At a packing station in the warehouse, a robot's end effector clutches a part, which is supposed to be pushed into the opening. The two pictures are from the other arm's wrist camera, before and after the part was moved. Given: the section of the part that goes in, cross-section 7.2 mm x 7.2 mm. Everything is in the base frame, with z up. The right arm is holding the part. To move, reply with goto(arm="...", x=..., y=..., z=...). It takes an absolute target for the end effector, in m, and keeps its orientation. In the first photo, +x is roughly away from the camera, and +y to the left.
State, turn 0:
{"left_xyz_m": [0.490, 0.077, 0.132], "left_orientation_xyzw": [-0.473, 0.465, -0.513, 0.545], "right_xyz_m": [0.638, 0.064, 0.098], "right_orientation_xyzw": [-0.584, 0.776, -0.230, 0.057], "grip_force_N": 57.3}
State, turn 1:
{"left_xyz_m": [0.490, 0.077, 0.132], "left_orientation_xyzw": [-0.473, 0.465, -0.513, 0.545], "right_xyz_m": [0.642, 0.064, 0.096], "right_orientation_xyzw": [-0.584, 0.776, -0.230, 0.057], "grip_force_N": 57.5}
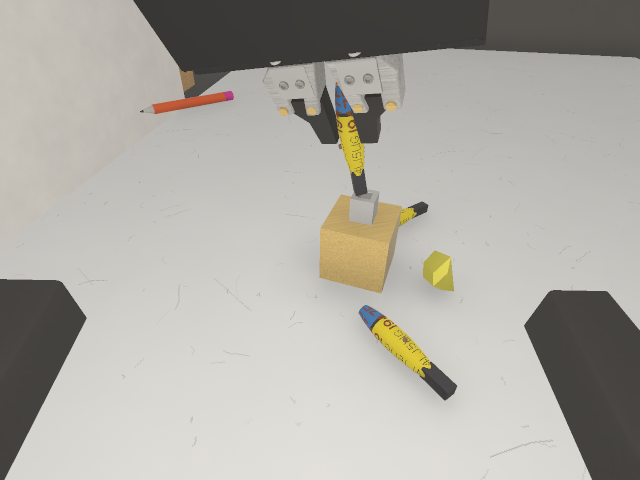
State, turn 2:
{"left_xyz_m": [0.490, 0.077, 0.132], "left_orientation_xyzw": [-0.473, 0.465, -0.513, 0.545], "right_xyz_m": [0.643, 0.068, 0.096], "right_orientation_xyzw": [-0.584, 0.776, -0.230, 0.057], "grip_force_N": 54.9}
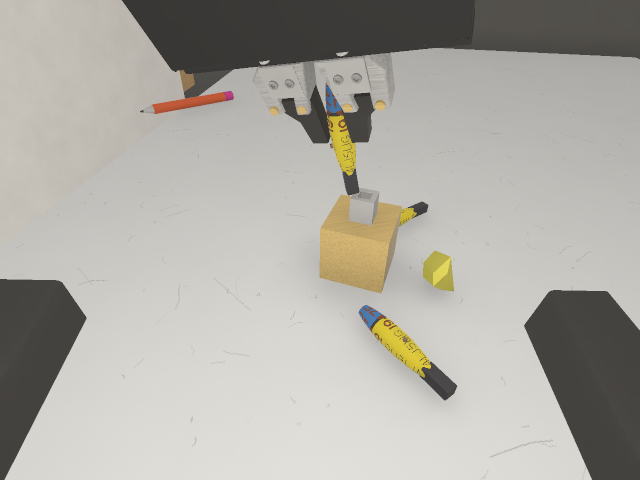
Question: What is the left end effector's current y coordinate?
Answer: 0.077 m
